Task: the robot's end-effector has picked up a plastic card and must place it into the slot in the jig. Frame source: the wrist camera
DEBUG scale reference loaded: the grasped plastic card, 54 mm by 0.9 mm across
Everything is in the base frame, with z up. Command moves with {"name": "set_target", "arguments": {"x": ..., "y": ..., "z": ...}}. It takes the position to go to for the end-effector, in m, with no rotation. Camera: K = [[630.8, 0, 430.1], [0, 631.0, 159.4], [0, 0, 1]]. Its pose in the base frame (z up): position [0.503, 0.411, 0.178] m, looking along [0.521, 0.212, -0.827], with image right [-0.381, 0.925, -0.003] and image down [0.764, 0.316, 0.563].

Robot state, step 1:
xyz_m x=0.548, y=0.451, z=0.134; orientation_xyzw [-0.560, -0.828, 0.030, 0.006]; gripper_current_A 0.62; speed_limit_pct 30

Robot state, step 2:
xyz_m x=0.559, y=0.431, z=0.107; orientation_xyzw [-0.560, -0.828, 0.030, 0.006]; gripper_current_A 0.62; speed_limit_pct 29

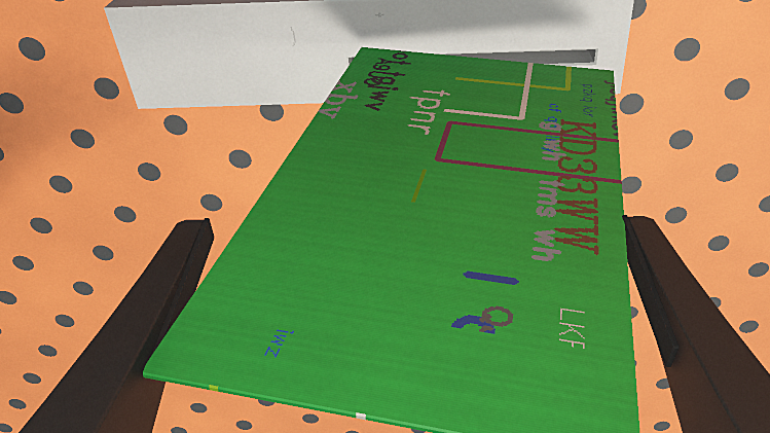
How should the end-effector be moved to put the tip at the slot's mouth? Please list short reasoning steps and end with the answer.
Now at x=0.559, y=0.431, z=0.107
Move by x=0.005, y=0.000, z=-0.008
x: 0.559 + 0.005 = 0.564
y: 0.431 + 0.000 = 0.431
z: 0.107 - 0.008 = 0.099
Answer: {"name": "set_target", "arguments": {"x": 0.564, "y": 0.431, "z": 0.099}}

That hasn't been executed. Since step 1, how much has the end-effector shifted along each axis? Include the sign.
x=0.011, y=-0.020, z=-0.027
